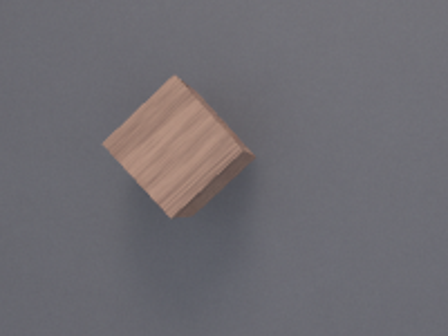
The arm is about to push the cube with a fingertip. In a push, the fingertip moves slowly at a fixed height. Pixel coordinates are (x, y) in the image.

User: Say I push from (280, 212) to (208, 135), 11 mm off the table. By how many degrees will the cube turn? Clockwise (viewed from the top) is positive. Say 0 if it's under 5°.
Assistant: -35
